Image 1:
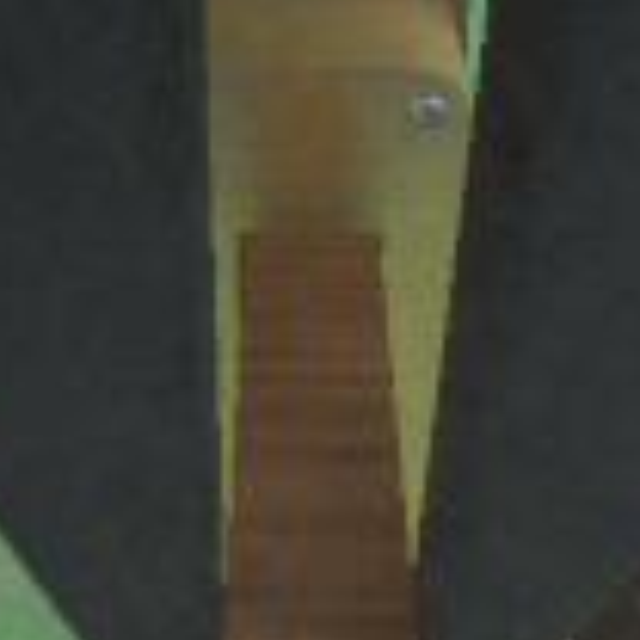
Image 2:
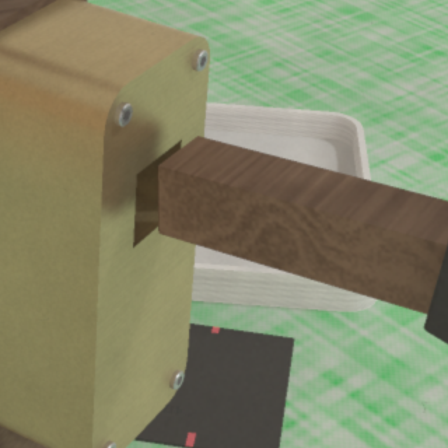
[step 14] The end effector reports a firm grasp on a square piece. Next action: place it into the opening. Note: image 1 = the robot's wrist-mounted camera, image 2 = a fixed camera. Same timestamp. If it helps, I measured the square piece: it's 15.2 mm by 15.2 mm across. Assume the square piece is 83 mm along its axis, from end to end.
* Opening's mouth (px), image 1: (309, 293)
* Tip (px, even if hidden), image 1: (310, 286)
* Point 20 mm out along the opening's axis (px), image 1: (311, 391)
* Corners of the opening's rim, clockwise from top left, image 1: (236, 234), (384, 234), (378, 350), (239, 350)
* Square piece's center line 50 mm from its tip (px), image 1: (315, 549)
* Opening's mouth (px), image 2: (157, 193)
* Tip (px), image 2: (176, 183)
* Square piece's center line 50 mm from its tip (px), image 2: (409, 248)
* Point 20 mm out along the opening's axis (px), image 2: (244, 224)
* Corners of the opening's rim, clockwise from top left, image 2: (136, 174), (181, 139), (176, 210), (133, 248)
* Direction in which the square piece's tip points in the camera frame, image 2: [-0.87, -0.21, 0.45]
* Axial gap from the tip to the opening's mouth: 4.1 mm
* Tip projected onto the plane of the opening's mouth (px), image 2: (158, 177)
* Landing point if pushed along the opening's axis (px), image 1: (310, 268)

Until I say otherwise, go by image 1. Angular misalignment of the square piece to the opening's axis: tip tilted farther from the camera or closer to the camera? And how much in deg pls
Farther, 5 degrees

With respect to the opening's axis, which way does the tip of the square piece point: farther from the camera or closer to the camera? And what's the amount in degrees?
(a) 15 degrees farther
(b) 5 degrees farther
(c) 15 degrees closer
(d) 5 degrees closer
b

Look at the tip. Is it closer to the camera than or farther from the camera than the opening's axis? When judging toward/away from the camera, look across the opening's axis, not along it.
Closer

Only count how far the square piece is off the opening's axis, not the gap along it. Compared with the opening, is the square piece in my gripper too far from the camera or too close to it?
It's too close to the camera.
